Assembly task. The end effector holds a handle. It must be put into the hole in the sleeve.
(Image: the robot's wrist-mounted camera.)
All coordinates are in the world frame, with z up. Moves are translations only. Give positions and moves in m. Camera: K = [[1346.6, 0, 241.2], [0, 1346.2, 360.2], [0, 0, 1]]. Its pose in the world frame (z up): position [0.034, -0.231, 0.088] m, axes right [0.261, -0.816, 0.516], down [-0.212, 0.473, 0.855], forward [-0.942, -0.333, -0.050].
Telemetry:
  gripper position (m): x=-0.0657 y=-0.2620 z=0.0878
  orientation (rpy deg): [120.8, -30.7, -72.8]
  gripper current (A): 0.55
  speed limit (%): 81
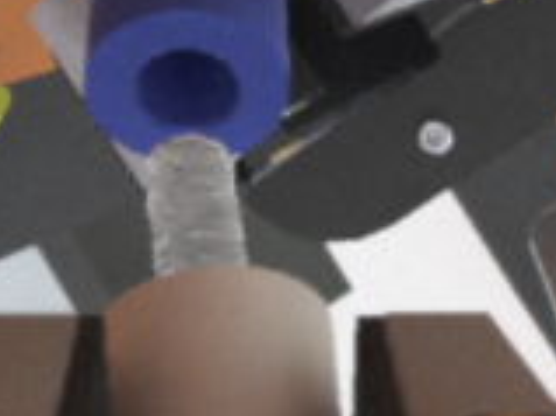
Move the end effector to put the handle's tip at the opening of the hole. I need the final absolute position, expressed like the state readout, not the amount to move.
x=-0.0642 y=-0.2649 z=0.0822
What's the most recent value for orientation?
[120.8, -30.7, -72.8]
